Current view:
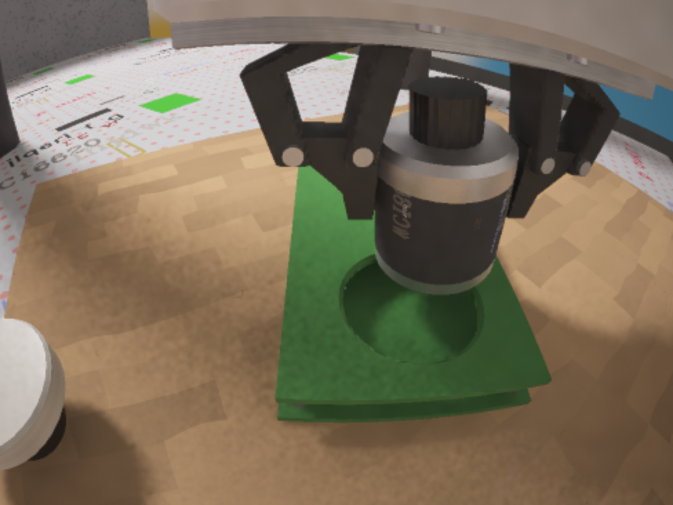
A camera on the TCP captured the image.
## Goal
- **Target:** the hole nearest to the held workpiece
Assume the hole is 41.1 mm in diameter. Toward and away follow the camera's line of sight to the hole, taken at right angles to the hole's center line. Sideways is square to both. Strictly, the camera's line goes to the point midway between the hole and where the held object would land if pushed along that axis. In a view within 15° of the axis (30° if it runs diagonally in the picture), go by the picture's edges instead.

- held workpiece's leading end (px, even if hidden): (434, 252)
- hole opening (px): (414, 299)
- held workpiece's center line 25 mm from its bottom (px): (442, 184)
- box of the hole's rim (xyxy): [343, 252, 480, 360]
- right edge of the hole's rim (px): (479, 320)
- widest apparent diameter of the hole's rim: 139 px
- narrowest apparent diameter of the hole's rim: 104 px
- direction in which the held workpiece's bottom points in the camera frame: [0.14, 0.80, 0.59]
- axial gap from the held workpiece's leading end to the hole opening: 5 mm
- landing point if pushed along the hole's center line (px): (431, 262)
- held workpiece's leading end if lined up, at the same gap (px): (417, 289)
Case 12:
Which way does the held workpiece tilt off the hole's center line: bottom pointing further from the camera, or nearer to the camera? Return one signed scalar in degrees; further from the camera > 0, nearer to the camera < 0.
5
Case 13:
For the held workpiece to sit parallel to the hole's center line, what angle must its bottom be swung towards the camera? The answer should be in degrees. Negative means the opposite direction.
5
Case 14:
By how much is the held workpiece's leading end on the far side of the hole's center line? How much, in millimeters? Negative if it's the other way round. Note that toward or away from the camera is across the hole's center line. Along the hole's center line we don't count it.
18
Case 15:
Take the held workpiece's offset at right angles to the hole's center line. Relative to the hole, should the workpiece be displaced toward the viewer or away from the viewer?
Toward the viewer
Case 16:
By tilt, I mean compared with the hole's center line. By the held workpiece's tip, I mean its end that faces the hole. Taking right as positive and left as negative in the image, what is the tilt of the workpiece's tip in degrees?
7°
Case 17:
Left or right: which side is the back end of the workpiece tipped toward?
Left
